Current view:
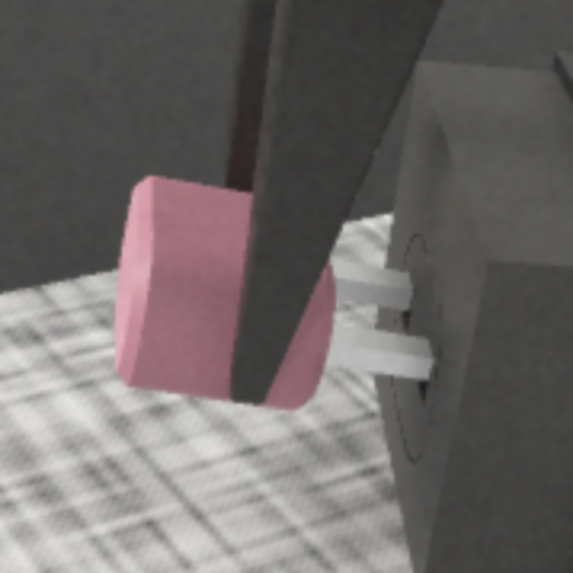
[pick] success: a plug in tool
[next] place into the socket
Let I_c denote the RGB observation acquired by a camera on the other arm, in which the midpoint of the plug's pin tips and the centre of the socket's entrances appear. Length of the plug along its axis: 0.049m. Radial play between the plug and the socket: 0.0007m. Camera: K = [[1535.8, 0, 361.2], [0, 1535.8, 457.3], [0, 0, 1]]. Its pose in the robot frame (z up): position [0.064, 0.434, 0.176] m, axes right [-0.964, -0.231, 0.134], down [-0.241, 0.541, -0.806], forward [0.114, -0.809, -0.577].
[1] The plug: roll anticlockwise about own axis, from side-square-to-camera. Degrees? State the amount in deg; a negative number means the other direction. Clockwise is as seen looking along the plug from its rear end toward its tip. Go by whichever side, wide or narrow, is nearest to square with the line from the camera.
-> -28
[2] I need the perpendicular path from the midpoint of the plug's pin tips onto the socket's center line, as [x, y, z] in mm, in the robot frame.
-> [3.3, -9.3, -10.4]
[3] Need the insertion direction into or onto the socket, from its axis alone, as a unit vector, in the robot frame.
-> [-0.94, -0.34, 0.00]
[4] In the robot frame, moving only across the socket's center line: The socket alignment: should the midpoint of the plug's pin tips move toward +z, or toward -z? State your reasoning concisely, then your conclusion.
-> Move toward the bottom of the picture ≈ 3.8 mm, along [-0.17, 0.49, -0.86]
Move away from the viewer ≈ 13.8 mm, along [0.29, -0.81, -0.52]
z: 3.8 × -0.86 + 13.8 × -0.52 = -10.4 mm
Final answer: -z
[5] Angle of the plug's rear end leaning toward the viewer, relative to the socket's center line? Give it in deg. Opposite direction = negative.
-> 4
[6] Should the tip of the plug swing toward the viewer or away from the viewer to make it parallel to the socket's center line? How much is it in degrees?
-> Toward, 4°
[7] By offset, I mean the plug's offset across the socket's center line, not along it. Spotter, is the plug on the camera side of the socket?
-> Yes
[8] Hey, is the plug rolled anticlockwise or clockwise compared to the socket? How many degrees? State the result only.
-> Anticlockwise, 1°
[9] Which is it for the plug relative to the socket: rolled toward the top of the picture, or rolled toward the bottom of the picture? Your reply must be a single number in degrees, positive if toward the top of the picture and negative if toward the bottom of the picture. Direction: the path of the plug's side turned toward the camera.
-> 1
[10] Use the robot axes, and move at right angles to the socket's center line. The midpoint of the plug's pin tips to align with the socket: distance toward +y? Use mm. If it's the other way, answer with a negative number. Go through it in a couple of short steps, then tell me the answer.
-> Move toward the bottom of the picture ≈ 3.8 mm, along [-0.17, 0.49, -0.86]
Move away from the viewer ≈ 13.8 mm, along [0.29, -0.81, -0.52]
y: 3.8 × 0.49 + 13.8 × -0.81 = -9.3 mm
Final answer: -9.3
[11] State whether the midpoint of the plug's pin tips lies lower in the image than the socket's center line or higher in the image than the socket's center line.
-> Higher
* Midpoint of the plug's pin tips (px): (420, 324)
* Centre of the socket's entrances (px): (414, 346)
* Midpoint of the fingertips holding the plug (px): (237, 326)
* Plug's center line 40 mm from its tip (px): (181, 285)
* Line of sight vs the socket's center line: 79°
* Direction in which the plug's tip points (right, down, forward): [0.96, 0.14, 0.24]
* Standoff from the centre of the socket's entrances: 2.0 mm
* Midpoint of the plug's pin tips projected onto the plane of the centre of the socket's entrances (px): (431, 325)
